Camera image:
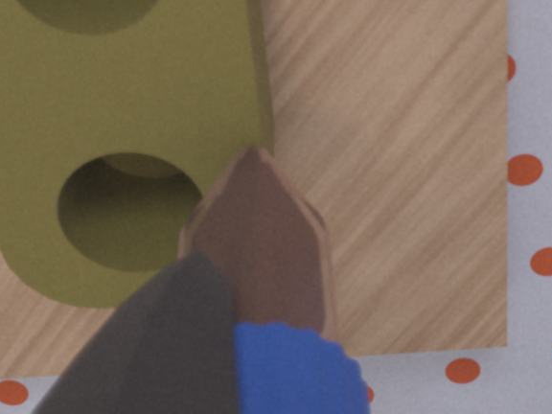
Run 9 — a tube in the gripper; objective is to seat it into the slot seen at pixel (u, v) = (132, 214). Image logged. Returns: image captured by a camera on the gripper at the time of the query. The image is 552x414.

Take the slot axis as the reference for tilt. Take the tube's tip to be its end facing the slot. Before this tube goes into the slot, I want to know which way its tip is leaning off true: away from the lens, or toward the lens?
Toward the lens
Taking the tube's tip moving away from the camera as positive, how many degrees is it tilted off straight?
-4°
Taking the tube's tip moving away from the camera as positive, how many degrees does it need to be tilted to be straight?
4°
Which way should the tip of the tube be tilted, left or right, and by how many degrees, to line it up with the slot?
Right, 3 degrees
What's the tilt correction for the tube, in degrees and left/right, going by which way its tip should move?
3° right
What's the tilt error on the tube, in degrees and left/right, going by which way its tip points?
3° left
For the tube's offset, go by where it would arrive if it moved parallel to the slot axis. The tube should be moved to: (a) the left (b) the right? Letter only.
a
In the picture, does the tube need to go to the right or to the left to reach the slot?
It needs to go to the left.
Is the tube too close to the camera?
Yes.
